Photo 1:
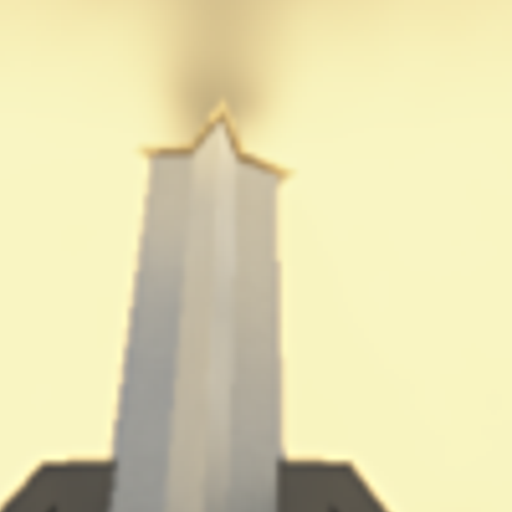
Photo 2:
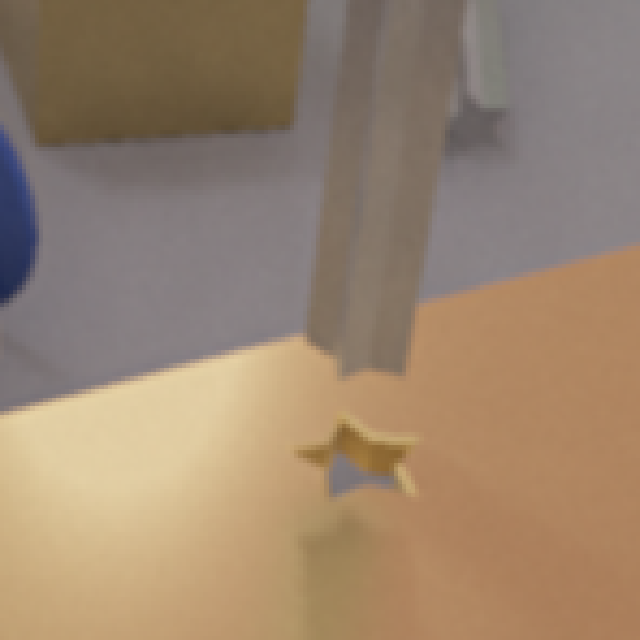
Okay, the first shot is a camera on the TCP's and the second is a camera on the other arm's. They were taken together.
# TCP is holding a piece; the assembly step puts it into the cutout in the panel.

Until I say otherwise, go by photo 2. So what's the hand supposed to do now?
Shift the piece 1.0 mm to the right and 2.2 mm nearer to the camera. Then guide it straight in.
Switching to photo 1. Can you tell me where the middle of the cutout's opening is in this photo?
(211, 185)
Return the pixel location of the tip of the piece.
(211, 187)
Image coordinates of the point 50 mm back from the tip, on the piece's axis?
(194, 485)
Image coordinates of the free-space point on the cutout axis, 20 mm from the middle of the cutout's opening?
(206, 275)
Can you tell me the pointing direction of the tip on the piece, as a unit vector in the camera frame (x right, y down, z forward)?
[0.00, -0.44, 0.90]
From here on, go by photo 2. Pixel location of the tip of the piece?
(361, 350)
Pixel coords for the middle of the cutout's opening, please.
(358, 457)
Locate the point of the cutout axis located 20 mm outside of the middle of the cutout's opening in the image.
(389, 245)
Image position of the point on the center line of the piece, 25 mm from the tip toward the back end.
(403, 63)
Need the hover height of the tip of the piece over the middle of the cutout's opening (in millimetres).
8.7 mm
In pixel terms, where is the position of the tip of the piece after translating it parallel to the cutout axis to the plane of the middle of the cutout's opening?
(348, 438)
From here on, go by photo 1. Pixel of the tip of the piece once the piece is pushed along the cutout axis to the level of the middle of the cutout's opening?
(213, 151)
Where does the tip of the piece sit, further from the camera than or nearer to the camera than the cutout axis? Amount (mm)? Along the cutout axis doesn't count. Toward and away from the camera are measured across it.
Nearer, 2.4 mm
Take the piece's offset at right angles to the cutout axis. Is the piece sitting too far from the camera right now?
No
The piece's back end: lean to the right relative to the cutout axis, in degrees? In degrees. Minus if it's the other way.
0.1
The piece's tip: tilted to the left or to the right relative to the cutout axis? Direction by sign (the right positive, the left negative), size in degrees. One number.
-0.1
